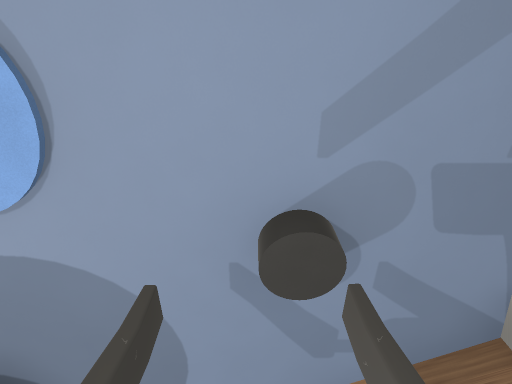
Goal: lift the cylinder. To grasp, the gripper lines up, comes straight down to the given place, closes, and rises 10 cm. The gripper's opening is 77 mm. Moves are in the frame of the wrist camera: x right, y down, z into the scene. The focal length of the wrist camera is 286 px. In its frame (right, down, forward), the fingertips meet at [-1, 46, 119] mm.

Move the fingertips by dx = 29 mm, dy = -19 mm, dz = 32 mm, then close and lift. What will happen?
It's held firmly, and lifts cleanly.

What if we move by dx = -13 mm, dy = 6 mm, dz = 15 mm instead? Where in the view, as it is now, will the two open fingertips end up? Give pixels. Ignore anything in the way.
[143, 303] and [307, 302]
